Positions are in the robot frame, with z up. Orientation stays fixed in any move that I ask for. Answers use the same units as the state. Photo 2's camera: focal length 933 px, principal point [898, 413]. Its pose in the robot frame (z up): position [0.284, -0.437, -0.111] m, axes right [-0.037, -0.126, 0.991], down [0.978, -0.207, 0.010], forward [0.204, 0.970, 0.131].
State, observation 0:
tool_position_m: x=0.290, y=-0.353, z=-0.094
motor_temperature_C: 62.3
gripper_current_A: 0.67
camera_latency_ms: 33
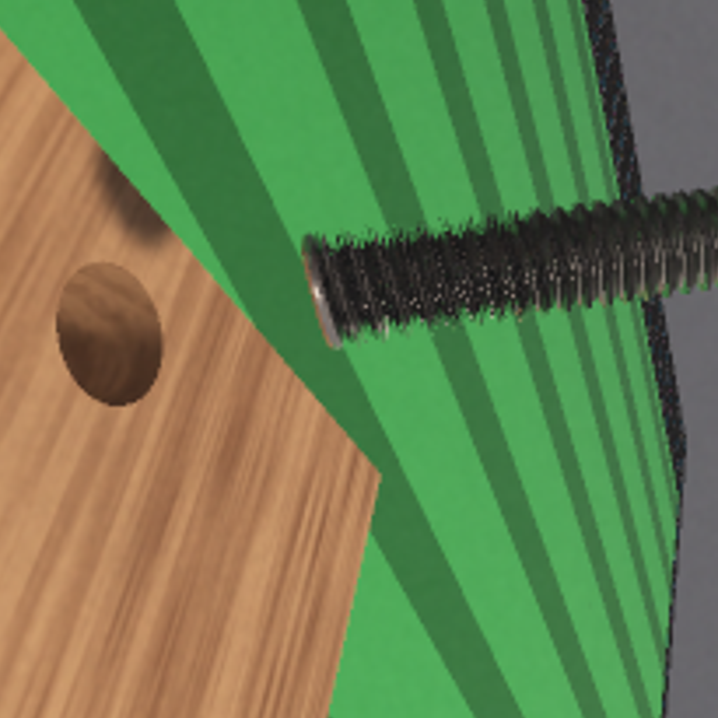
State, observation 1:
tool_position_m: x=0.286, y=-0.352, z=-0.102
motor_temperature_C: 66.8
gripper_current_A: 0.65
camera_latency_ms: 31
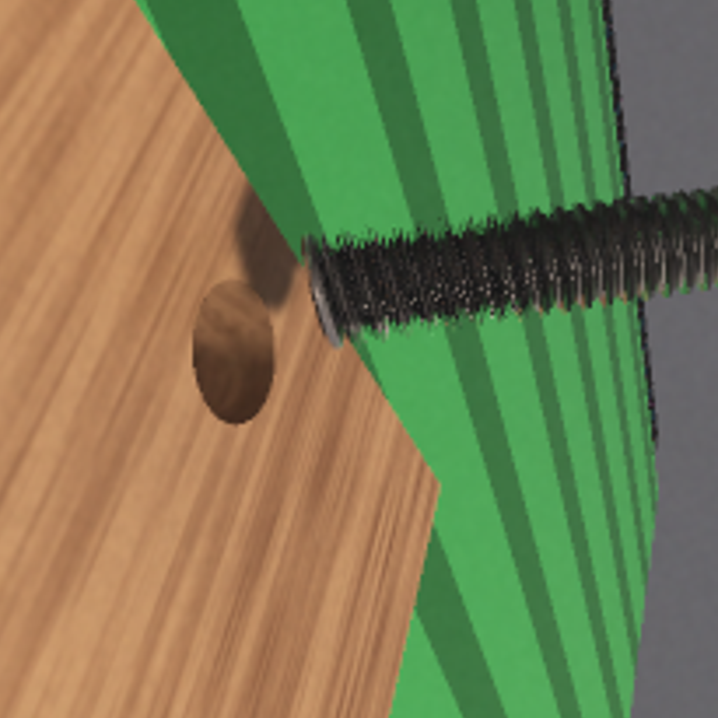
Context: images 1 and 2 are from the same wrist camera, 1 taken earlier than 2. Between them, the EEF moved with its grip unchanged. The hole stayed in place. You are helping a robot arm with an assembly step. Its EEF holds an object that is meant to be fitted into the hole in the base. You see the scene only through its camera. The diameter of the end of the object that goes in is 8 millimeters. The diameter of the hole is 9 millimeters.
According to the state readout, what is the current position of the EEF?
x=0.286, y=-0.352, z=-0.102

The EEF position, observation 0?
x=0.290, y=-0.353, z=-0.094

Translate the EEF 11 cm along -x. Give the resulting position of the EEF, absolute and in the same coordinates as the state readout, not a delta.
x=0.176, y=-0.352, z=-0.102

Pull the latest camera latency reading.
31 ms
